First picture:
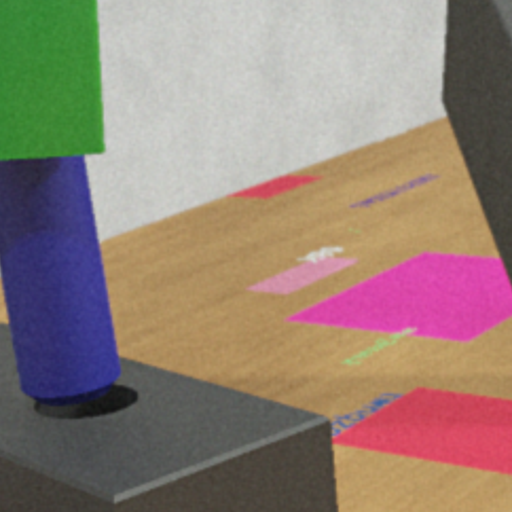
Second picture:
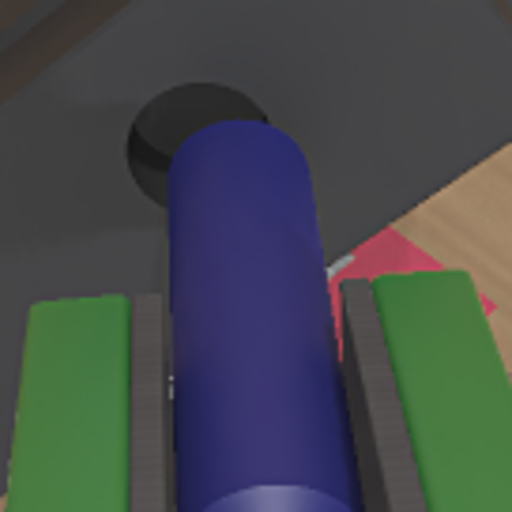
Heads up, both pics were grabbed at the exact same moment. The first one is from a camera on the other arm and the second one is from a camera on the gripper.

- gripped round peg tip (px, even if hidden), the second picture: [238, 173]

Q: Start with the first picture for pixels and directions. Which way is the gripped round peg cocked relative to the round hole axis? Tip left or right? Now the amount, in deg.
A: right, 3 degrees

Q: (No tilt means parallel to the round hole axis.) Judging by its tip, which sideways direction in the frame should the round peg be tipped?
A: Left
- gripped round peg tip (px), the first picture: [73, 393]
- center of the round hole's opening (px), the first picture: [86, 400]
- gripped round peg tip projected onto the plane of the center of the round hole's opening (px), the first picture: [75, 410]
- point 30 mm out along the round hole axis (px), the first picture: [63, 197]
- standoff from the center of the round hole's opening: 2.5 mm
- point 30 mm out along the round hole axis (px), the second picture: [210, 295]
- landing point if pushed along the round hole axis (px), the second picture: [236, 162]
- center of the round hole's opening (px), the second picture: [200, 150]

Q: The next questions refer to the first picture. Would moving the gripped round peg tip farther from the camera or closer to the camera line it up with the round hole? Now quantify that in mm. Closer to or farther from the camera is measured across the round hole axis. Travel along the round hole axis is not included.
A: farther, 3.6 mm

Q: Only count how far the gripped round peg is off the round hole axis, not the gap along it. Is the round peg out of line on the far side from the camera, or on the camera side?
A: On the camera side, 3.6 mm.
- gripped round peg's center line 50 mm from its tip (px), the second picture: [267, 487]

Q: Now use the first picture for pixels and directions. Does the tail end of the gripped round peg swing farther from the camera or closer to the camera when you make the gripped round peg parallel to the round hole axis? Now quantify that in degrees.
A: 0 degrees
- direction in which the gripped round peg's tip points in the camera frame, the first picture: [0.16, 0.97, 0.20]
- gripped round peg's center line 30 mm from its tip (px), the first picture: [37, 187]

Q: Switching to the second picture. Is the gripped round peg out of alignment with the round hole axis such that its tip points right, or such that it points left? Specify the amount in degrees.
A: 0 degrees

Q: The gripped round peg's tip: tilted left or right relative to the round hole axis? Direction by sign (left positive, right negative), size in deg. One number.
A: 0

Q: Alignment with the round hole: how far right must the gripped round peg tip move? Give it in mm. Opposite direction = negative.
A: -3.6

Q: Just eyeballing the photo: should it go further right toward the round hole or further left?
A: It should go further left.

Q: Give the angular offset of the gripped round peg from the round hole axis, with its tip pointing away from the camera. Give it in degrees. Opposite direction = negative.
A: -3
